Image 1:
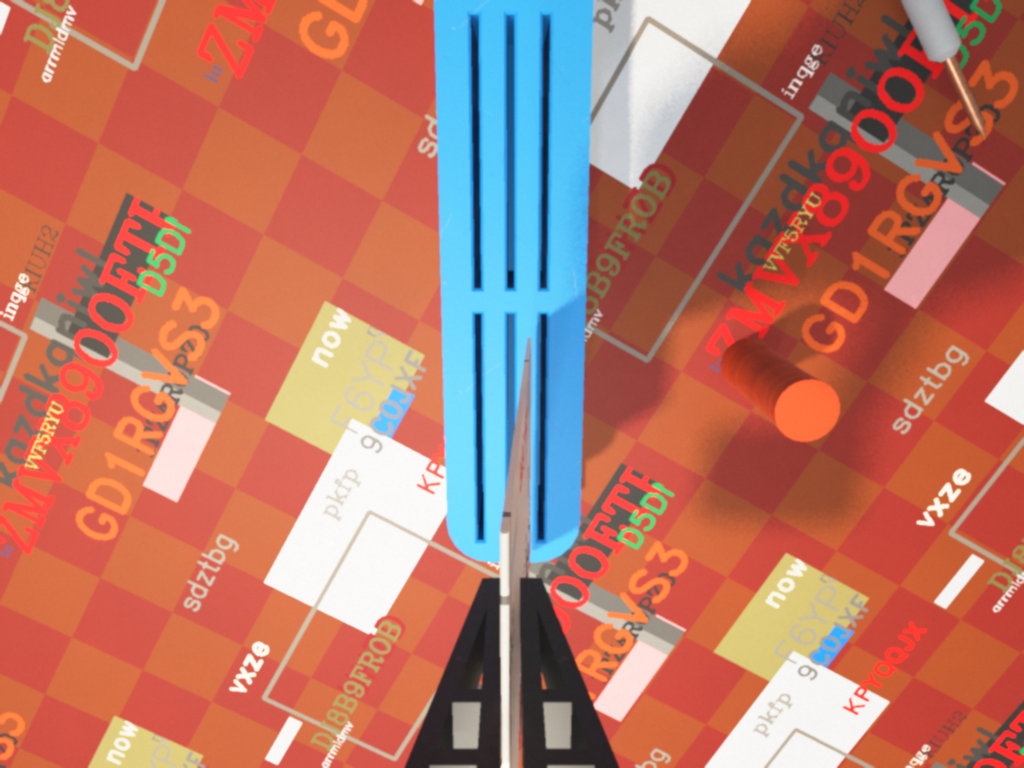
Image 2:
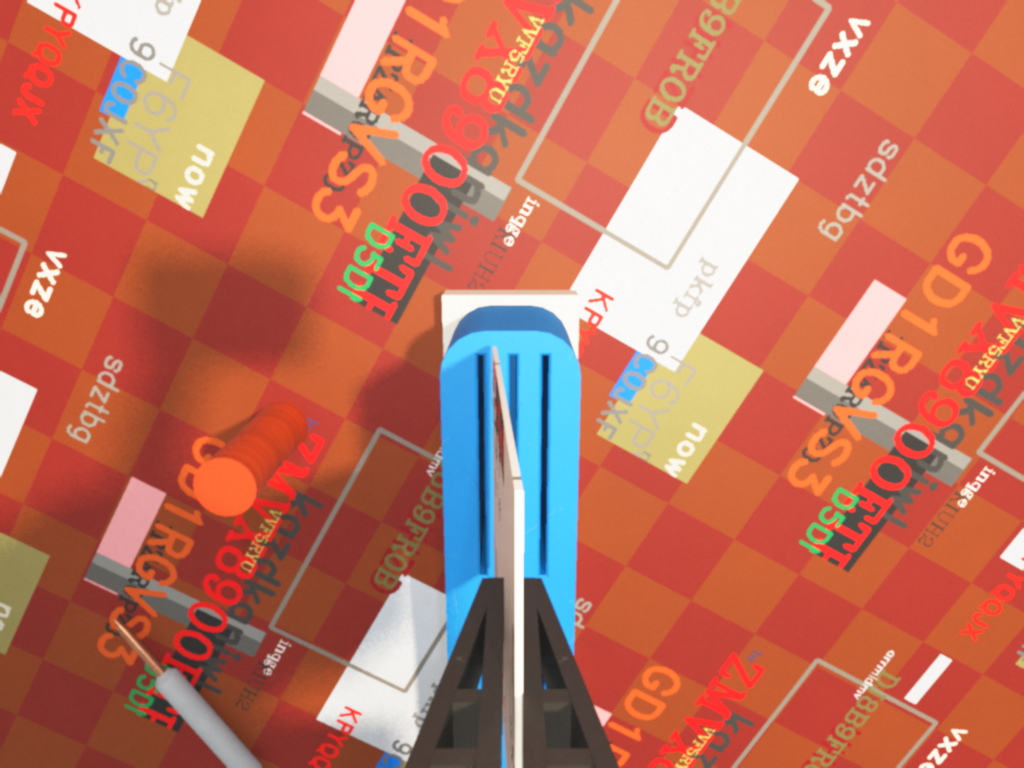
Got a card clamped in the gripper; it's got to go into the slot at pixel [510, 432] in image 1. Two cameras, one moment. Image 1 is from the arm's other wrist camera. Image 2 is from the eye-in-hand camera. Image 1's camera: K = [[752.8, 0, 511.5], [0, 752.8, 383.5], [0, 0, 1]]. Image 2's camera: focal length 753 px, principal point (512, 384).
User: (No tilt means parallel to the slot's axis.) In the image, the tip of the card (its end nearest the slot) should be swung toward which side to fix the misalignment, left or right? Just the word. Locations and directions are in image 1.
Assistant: left
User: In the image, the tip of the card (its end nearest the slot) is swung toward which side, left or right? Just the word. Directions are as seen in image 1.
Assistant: right
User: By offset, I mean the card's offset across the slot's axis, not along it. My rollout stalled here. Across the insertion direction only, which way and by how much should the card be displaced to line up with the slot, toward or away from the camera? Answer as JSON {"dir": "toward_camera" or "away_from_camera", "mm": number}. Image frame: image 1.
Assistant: {"dir": "toward_camera", "mm": 3.6}
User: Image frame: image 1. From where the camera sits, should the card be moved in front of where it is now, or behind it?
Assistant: in front
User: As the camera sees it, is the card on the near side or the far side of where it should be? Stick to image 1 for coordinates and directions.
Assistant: the far side
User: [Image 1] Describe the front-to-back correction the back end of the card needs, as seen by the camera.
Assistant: Leaning toward the camera
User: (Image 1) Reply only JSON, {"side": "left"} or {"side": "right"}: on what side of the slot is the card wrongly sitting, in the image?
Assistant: {"side": "right"}
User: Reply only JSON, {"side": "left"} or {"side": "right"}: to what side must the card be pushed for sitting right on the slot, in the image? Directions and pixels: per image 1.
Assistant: {"side": "left"}
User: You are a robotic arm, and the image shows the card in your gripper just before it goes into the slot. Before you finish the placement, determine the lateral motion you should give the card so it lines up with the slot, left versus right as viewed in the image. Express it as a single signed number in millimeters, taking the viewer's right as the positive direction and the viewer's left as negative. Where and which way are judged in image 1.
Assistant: -3.9 mm
